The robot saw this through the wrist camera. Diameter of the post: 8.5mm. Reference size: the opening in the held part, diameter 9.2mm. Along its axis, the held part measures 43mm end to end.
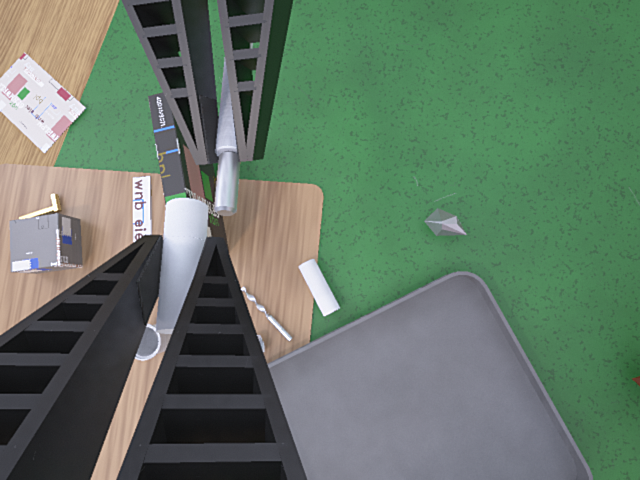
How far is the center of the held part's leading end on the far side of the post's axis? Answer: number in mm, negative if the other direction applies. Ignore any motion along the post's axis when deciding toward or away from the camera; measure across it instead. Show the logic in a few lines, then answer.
Leading end at (187, 206), post at (225, 213)
Gap along the axis ≈ 3.1 mm
Pushed straight on, it lands at (188, 198)
Its miss has a component of 10.8 px towards the camera
Scale that way ≈ 1.04 px/mm
Offset = 10.8 / 1.04 = 10.4 mm
Answer: -10.4
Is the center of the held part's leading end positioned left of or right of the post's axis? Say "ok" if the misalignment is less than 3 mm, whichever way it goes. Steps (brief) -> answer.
Leading end at (187, 206), post at (225, 213)
Gap along the axis ≈ 3.1 mm
Pushed straight on, it lands at (188, 198)
Its miss has a component of 37.9 px left
Scale that way ≈ 2.83 px/mm
Offset = 37.9 / 2.83 = 13.4 mm
Answer: left
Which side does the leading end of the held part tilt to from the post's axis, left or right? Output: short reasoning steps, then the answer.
Leading end at (187, 206)
30 mm back along its center line: (181, 290)
If it were straight, that would be at (177, 290)
The difference has a component of 4.2 px right
At about 3.23 px/mm, that's 4.2 / 3.23 = 1.3 mm
Its back end leans asin(1.3 / 30) = 2° that way, so its leading end points left
Answer: left
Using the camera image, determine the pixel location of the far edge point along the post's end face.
(224, 215)
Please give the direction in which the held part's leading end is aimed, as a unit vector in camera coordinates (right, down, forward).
[-0.04, -0.94, 0.33]
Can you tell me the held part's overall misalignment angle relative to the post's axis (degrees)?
3 deg
